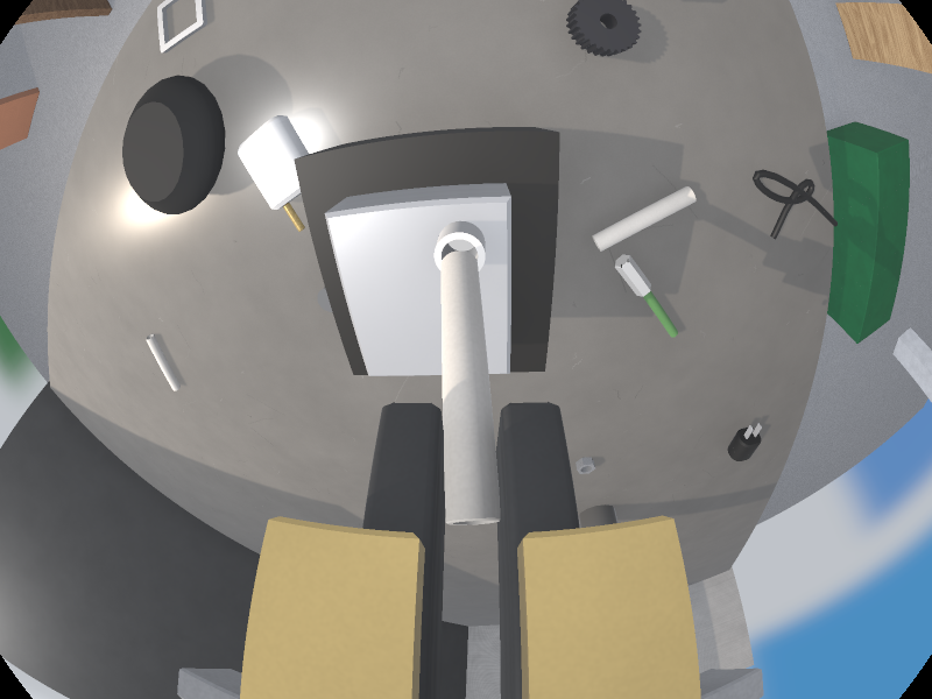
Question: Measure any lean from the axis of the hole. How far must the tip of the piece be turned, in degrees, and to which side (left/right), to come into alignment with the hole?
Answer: 7 degrees, right
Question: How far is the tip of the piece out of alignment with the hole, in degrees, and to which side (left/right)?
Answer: 7 degrees, left
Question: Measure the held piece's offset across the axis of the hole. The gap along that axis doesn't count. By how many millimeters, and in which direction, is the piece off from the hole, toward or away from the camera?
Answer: 1.0 mm away from the camera
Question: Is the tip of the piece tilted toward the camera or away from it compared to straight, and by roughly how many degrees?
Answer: Toward the camera, 17°
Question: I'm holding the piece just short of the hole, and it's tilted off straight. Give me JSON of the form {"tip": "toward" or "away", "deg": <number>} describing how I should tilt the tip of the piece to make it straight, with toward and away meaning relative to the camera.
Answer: {"tip": "away", "deg": 17}
